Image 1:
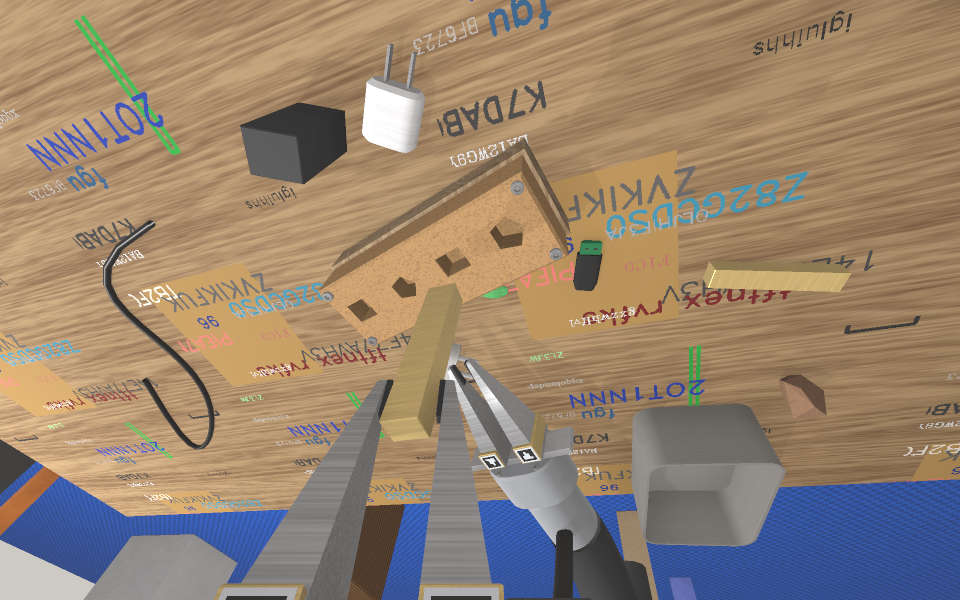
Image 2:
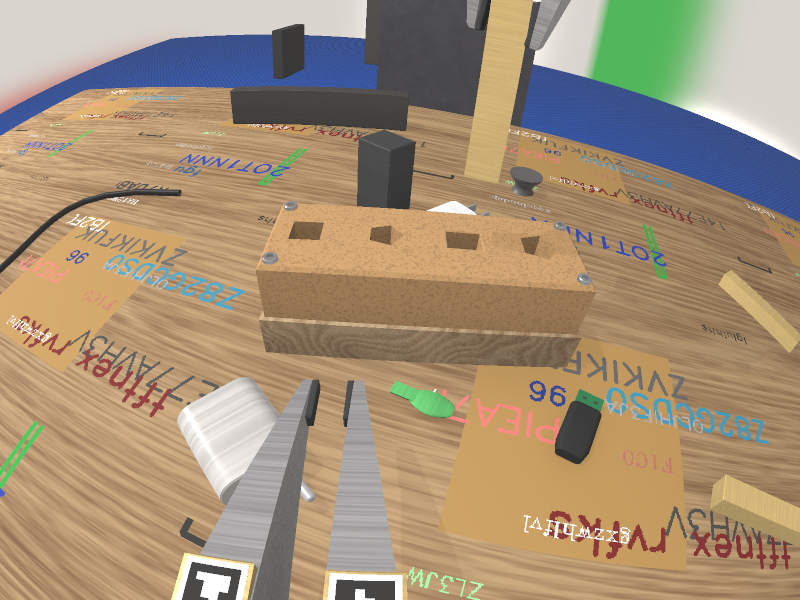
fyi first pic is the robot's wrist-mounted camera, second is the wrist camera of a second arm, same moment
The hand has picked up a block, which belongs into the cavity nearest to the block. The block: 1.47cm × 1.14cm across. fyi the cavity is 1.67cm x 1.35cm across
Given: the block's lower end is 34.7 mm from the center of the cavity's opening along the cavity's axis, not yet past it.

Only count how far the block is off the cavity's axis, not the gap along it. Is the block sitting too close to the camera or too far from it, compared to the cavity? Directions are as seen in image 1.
Too close

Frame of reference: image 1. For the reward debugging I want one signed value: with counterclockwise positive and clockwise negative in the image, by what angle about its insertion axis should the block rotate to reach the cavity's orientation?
14.7°

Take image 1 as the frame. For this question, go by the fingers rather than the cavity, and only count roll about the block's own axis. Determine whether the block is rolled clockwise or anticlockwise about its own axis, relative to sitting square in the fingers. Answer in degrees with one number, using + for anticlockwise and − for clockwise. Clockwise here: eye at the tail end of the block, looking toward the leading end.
18.3

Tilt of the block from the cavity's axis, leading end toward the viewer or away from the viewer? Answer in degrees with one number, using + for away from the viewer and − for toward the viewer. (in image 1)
0.3

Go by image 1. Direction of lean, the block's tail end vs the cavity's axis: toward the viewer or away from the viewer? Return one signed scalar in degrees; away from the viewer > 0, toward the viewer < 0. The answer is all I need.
-0.3

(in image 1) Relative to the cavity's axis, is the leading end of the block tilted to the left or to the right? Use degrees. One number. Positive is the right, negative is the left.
0.0

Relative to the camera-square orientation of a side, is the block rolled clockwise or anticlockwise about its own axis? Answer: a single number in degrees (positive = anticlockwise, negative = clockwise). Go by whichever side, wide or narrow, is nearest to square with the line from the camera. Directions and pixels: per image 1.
34.7
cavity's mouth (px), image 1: (453, 262)
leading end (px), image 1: (445, 294)
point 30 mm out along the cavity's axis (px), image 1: (444, 291)
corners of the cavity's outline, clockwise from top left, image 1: (435, 260), (458, 247), (471, 265), (448, 277)
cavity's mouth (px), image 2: (464, 240)
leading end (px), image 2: (482, 175)
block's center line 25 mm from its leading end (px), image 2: (492, 121)
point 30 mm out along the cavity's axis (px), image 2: (475, 184)
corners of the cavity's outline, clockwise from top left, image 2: (446, 230), (479, 233), (483, 250), (448, 247)
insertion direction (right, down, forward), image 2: [-0.07, 0.73, 0.68]
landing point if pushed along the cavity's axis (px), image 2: (469, 239)
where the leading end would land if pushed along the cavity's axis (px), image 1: (456, 260)

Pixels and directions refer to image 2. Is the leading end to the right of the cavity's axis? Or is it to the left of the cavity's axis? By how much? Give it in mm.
2 mm right
